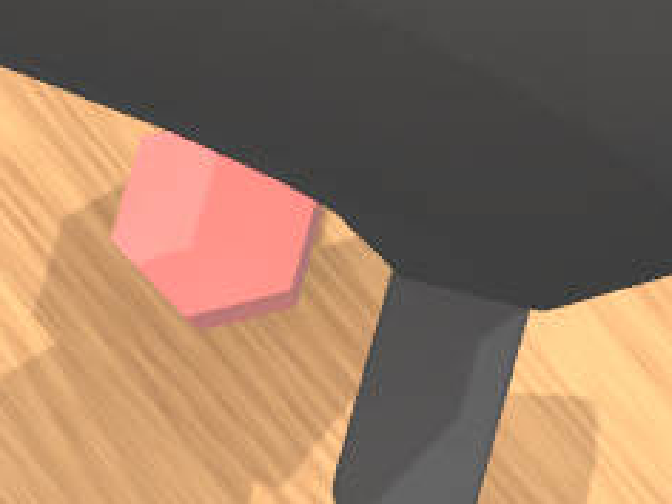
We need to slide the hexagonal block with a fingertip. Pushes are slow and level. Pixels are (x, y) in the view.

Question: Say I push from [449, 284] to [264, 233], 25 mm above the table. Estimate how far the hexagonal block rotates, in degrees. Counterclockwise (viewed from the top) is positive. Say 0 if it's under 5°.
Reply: 0
